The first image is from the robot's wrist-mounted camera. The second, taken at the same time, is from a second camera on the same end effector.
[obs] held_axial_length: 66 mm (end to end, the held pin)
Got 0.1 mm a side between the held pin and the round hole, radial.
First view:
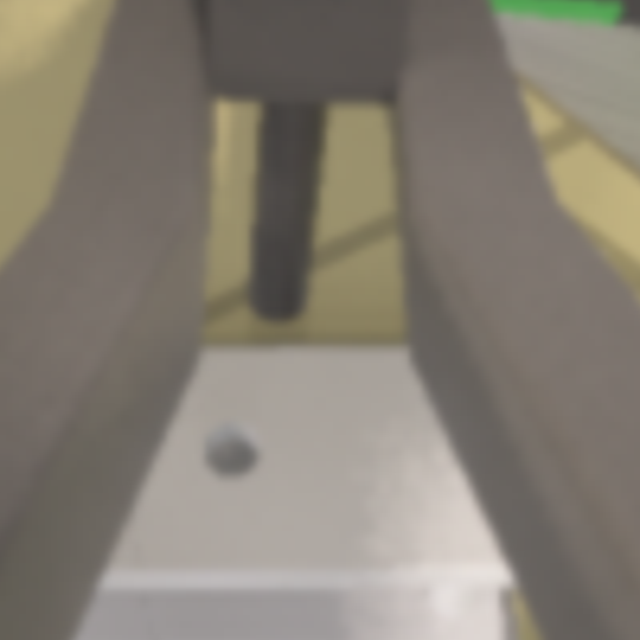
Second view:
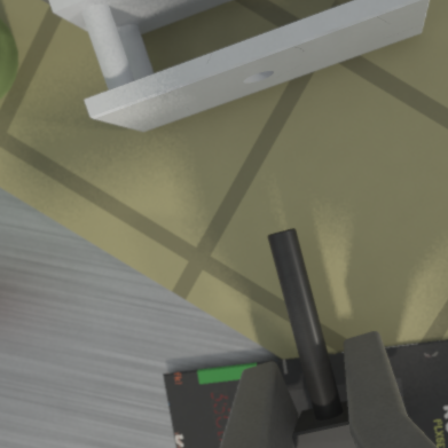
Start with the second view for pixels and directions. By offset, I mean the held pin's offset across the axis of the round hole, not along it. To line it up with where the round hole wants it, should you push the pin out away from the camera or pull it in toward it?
Pull in
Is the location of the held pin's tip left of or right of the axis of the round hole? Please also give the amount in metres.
0.0051 m left
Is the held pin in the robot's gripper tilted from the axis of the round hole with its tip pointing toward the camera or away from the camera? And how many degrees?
0.6° toward
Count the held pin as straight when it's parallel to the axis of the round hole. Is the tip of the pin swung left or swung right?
It's swung right.
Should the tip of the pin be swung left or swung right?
It should be swung left.
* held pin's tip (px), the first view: (277, 297)
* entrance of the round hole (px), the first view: (231, 450)
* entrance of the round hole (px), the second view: (258, 77)
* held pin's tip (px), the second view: (281, 231)
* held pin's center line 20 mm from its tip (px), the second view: (306, 328)
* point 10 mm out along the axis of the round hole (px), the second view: (275, 128)
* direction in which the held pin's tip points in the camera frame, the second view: [-0.25, -0.96, -0.11]
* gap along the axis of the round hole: 0.0291 m
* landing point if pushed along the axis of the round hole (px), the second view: (233, 86)
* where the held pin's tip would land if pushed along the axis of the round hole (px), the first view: (281, 443)
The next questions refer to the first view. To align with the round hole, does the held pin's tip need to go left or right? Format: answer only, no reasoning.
left
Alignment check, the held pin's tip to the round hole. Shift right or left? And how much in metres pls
0.0053 m left
